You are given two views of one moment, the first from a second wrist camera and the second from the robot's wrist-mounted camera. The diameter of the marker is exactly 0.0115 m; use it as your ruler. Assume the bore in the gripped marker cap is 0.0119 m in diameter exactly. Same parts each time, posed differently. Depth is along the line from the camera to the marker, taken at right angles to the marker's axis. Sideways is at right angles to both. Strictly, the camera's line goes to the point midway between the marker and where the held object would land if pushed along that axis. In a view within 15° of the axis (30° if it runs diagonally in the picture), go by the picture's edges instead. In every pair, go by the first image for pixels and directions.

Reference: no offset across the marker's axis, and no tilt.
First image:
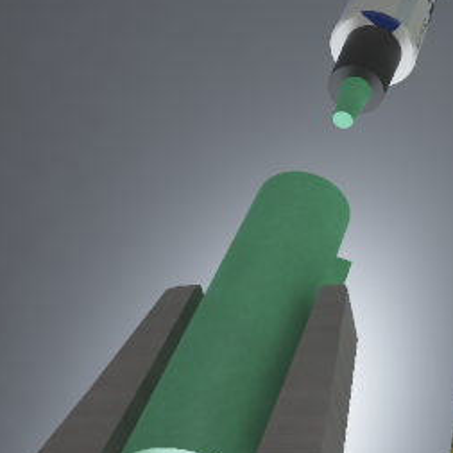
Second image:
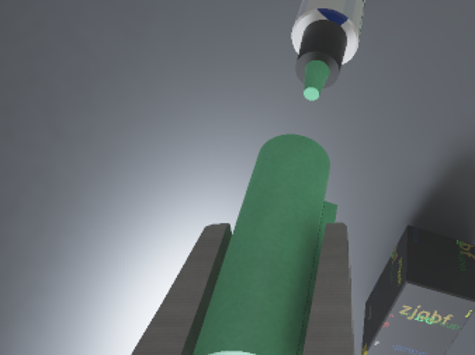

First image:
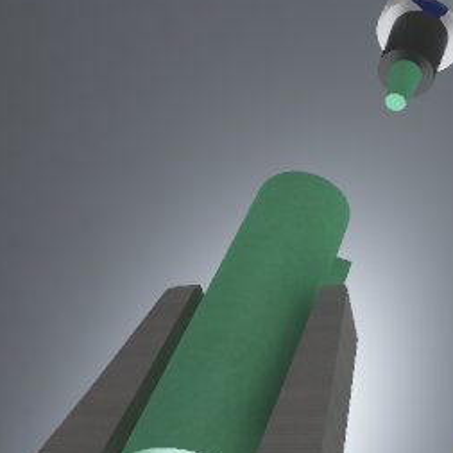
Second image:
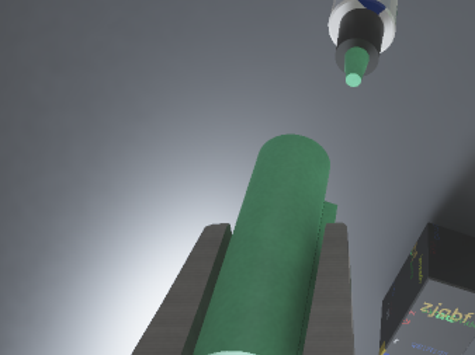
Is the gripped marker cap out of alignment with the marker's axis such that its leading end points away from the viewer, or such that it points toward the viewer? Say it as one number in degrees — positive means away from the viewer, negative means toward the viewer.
-1
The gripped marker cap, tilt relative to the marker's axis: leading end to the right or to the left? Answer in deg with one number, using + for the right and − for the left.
0
